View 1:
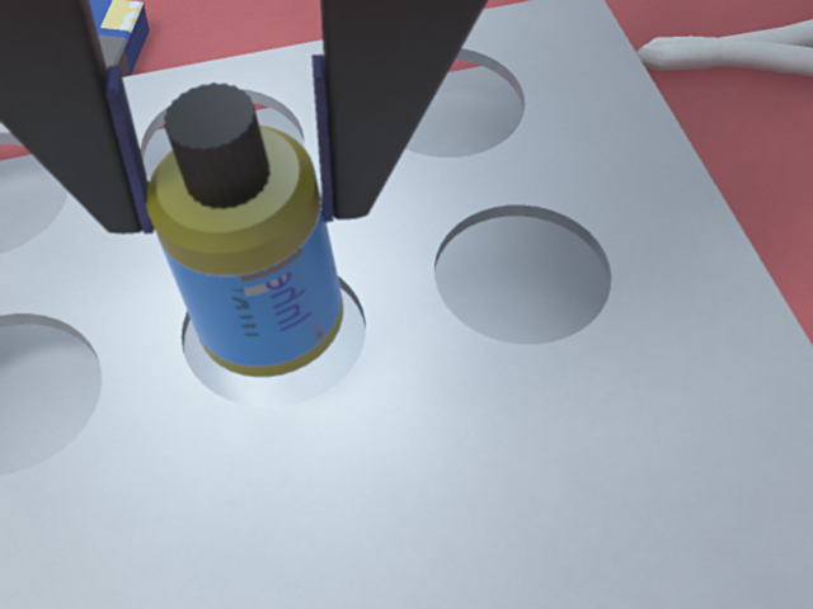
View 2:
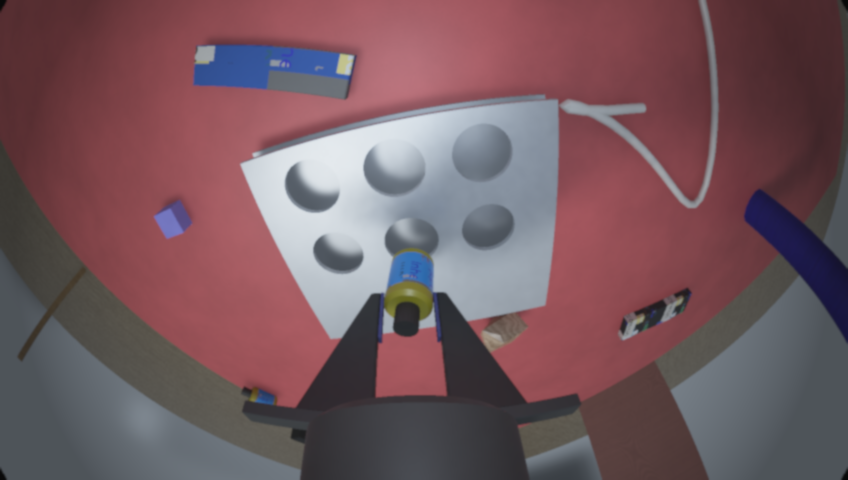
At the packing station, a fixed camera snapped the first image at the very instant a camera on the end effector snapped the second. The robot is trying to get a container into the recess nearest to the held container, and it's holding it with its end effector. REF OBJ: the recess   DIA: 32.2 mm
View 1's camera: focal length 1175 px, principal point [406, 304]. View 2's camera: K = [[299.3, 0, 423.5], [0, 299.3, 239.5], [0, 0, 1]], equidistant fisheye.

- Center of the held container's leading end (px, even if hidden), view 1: [272, 321]
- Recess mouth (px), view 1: [273, 328]
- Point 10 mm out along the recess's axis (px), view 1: [269, 294]
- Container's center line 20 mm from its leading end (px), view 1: [249, 246]
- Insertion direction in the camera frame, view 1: [-0.01, 0.59, 0.81]
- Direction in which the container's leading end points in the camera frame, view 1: [0.08, 0.58, 0.81]
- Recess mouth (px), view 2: [411, 241]
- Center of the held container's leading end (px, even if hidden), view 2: [412, 263]
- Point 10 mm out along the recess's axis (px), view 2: [411, 251]
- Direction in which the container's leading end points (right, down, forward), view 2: [0.04, -0.57, 0.82]
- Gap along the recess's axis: 11.6 mm
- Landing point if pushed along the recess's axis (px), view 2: [412, 250]
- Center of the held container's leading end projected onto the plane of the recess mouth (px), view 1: [277, 360]

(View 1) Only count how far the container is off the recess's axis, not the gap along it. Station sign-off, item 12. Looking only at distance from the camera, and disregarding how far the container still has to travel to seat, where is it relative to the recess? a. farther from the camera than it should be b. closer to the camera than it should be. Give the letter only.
b

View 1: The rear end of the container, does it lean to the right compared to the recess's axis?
No

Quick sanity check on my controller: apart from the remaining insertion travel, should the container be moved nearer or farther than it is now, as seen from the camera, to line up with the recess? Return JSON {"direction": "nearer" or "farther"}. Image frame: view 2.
{"direction": "nearer"}

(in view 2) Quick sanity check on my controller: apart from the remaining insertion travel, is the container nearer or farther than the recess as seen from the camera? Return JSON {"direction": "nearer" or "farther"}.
{"direction": "farther"}
